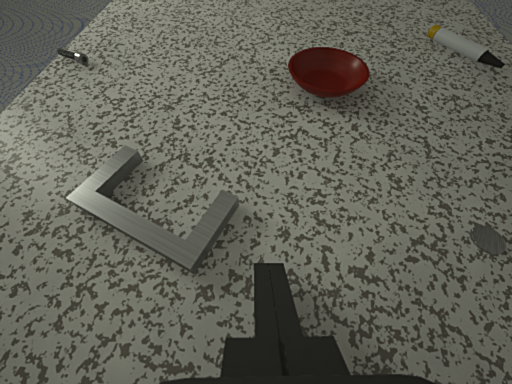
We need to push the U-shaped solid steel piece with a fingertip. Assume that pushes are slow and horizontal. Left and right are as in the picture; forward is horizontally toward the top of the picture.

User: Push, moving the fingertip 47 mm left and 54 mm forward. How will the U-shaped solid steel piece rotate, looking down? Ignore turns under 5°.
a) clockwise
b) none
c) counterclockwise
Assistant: c

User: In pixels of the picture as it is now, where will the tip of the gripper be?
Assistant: (204, 202)

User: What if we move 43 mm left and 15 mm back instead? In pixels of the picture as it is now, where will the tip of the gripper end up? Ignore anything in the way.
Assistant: (197, 299)
